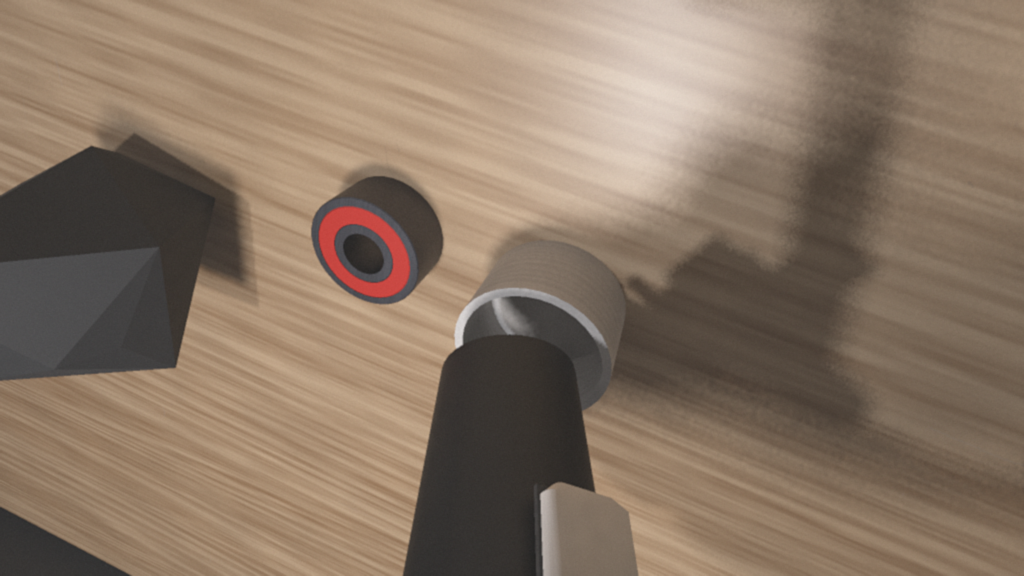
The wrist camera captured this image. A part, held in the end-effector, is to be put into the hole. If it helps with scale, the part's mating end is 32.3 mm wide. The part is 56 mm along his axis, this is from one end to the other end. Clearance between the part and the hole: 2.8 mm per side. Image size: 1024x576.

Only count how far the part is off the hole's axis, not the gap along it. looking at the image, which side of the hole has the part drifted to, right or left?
left
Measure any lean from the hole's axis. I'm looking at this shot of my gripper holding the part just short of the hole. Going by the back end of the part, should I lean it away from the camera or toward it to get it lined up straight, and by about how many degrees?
Toward the camera, 6°
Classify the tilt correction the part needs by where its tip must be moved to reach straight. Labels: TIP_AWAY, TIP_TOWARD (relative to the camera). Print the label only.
TIP_AWAY
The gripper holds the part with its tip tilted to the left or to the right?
The tip is tilted to the left.
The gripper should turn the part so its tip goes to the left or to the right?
So the tip goes to the right.
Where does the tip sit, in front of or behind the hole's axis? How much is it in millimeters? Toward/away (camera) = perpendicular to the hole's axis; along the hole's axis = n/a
2 mm in front
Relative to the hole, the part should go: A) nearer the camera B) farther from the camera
B
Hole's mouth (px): (529, 357)
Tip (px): (508, 377)
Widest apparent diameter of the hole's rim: 146 px
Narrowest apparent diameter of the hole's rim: 106 px
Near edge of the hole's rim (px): (554, 305)
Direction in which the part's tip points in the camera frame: [0.00, -0.71, 0.71]
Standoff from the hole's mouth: 11 mm
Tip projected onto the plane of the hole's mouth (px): (522, 348)
